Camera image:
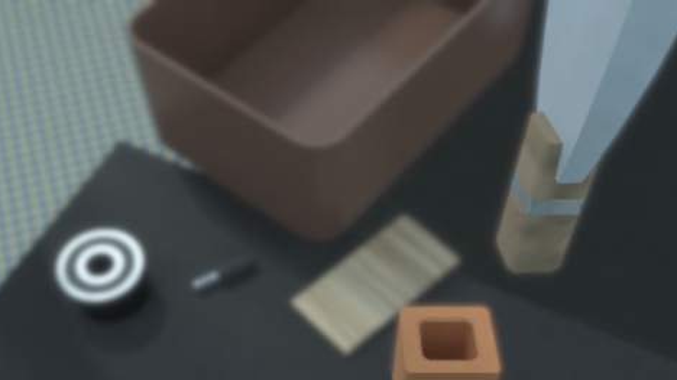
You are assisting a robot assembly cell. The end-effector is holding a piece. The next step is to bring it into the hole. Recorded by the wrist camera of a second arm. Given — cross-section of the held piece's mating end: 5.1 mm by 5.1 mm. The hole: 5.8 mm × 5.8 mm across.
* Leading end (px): [525, 257]
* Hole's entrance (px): [448, 338]
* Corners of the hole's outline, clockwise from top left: [418, 319], [472, 319], [479, 358], [423, 358]
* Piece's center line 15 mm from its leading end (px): [577, 100]
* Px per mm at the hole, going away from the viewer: 6.7
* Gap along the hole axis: 10.1 mm
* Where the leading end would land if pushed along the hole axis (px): [504, 333]

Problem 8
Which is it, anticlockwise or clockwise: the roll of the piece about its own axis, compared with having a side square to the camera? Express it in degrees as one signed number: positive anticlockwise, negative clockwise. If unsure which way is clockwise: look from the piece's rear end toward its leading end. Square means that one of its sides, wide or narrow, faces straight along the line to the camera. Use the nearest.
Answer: 27

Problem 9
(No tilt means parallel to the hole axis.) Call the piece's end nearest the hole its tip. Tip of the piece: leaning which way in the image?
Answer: Left

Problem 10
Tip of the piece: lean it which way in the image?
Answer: Right

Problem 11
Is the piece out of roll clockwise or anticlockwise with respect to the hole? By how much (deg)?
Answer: Anticlockwise, 6°

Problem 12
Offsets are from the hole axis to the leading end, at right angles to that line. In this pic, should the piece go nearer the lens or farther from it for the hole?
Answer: Nearer

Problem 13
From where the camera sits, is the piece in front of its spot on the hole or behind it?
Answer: behind

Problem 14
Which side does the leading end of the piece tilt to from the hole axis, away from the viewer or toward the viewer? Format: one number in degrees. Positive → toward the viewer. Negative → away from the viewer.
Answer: 3

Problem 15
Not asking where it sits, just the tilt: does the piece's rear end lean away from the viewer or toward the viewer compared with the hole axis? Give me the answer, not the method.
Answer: Away
